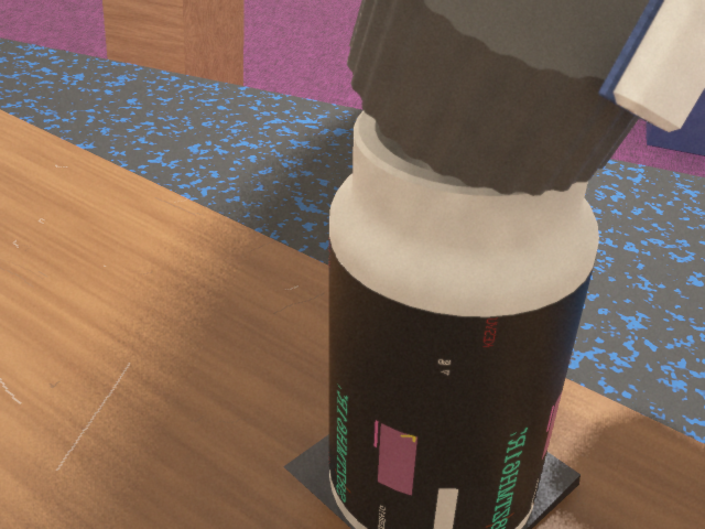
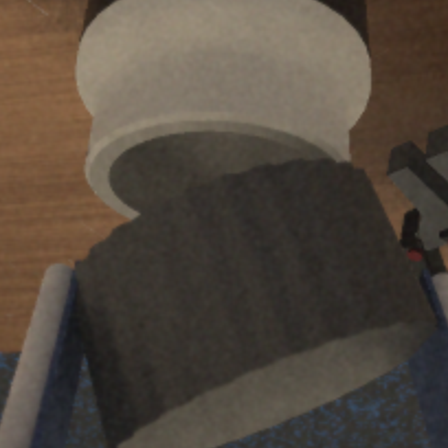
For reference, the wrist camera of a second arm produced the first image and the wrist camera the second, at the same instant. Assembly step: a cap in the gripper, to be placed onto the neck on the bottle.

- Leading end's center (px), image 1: (485, 85)
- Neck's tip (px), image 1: (472, 129)
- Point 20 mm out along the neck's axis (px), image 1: (485, 22)
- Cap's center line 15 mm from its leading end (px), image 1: (518, 16)
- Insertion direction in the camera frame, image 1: [-0.02, 0.80, 0.59]
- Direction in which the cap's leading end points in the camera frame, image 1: [-0.23, 0.57, 0.79]
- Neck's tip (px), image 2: (217, 186)
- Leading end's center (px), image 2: (226, 241)
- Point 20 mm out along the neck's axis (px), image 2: (210, 307)
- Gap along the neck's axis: 9.3 mm
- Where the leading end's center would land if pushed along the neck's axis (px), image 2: (229, 188)
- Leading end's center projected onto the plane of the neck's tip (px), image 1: (479, 133)
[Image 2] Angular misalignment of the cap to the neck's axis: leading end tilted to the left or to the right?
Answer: Left
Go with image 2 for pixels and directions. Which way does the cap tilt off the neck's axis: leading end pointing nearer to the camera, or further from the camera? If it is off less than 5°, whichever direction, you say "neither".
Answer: neither
